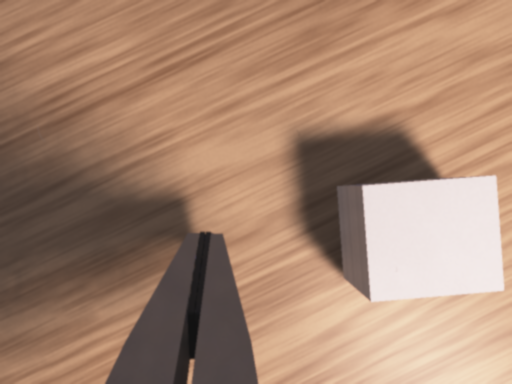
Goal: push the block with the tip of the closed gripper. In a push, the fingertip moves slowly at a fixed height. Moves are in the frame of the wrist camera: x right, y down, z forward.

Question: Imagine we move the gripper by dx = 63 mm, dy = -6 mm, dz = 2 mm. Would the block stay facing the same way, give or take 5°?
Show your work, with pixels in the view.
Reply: The push goes from (206, 251) to (410, 232).
In the view, it goes mostly right.
The center of mass is at (411, 232).
The push's line passes through the center of mass.
Pushing right, through the center of mass, slides it with almost no turn.
Answer: Yes

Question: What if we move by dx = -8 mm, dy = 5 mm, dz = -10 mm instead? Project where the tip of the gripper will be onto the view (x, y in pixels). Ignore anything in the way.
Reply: (173, 273)

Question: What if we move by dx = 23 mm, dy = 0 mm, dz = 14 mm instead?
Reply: (278, 246)

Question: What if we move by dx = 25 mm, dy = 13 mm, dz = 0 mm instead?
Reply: (289, 294)

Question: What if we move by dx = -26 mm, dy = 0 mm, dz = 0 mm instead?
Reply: (120, 251)

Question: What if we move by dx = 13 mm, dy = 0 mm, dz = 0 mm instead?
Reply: (248, 251)

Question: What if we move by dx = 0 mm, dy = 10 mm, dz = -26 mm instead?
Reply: (195, 304)
